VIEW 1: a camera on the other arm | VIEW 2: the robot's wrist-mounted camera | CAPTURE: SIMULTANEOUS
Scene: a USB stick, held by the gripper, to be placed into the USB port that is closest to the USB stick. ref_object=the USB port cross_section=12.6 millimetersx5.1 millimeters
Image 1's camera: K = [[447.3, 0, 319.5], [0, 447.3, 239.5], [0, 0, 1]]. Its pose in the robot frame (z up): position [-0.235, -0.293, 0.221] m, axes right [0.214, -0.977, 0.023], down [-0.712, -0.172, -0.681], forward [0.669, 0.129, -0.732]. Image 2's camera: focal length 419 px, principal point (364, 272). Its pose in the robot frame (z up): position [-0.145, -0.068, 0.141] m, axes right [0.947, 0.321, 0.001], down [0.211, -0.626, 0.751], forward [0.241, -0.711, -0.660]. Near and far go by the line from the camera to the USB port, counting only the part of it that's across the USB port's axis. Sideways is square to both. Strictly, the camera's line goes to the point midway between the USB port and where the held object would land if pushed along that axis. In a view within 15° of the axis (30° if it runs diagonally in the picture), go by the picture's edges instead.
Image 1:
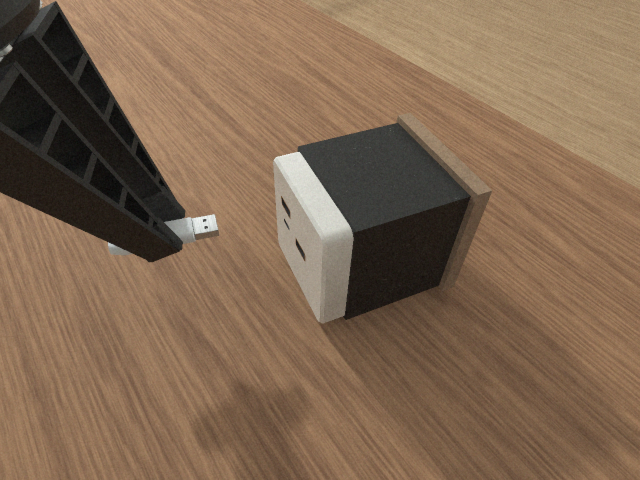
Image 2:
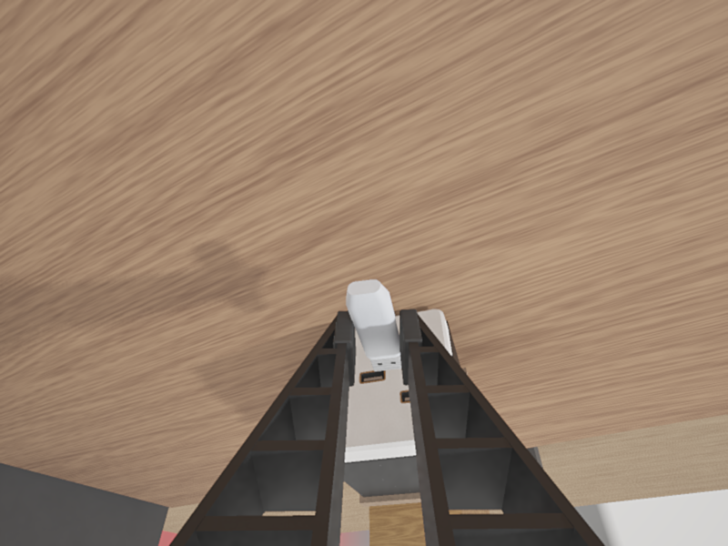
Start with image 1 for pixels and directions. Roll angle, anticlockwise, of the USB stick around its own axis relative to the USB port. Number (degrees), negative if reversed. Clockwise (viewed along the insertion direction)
-0.1

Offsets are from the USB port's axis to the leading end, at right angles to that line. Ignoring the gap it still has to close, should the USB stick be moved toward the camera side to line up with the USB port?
No

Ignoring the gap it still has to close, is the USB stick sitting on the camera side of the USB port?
Yes

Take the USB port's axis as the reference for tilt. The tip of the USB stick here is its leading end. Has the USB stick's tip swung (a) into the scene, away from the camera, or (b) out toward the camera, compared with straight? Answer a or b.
b

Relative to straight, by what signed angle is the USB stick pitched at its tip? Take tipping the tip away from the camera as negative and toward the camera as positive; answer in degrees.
+4.0°
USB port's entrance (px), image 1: (285, 207)
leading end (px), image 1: (217, 224)
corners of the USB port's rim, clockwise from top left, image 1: (281, 196), (289, 211), (290, 218), (282, 203)
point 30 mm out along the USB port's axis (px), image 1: (232, 222)
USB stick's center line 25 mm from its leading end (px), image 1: (167, 234)
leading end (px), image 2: (388, 365)
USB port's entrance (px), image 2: (414, 395)
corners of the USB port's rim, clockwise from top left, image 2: (401, 392), (426, 388), (427, 398), (401, 402)
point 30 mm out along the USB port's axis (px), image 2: (399, 366)
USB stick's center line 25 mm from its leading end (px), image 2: (378, 332)
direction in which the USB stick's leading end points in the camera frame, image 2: [0.19, 0.64, 0.75]
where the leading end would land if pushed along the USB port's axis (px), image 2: (409, 403)
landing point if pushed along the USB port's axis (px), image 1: (287, 205)
